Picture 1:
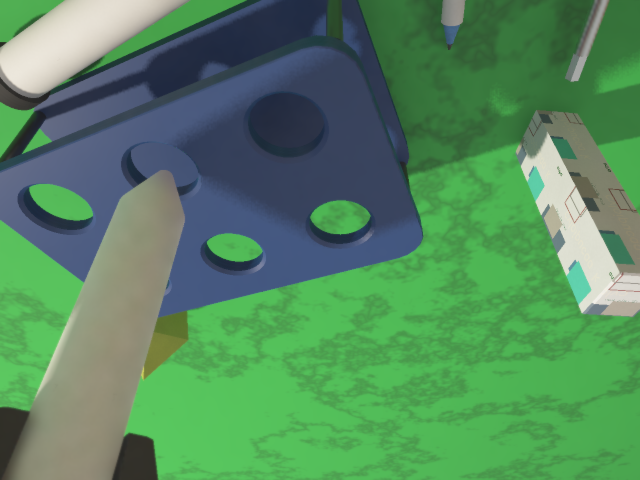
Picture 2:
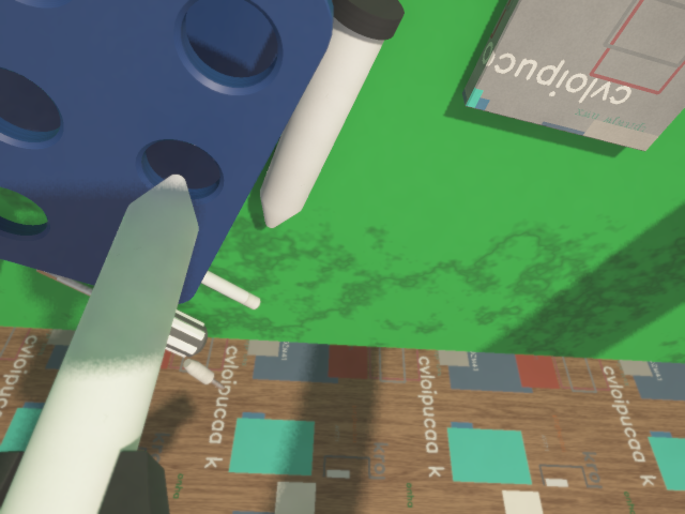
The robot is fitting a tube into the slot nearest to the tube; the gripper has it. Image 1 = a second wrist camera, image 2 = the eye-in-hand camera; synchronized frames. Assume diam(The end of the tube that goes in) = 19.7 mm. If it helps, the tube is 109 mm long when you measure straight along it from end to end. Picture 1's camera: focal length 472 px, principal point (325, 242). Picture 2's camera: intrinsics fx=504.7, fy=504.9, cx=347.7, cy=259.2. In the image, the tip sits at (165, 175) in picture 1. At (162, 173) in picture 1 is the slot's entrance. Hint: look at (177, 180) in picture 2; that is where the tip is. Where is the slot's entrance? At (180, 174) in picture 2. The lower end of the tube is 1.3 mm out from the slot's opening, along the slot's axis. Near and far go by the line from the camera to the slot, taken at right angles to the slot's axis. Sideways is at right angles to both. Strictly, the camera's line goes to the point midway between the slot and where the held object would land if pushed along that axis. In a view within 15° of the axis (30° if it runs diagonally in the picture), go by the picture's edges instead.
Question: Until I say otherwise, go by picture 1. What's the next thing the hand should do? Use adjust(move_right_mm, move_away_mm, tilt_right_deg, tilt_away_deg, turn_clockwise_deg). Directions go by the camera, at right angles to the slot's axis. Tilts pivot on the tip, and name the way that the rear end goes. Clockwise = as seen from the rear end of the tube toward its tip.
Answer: adjust(-1.2, 1.0, 0, 0, 0)
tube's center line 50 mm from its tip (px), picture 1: (121, 301)
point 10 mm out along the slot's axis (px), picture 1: (154, 194)
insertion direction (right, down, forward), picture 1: [0.01, -0.75, 0.66]
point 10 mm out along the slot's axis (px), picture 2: (172, 197)
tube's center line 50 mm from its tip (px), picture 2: (129, 319)
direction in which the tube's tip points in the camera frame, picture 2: [0.01, -0.77, 0.64]
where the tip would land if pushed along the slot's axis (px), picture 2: (178, 177)
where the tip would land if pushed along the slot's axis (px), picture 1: (166, 172)

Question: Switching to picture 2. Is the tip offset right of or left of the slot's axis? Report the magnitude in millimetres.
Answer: left, 0.3 mm

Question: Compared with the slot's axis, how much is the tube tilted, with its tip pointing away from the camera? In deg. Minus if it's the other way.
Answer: 0
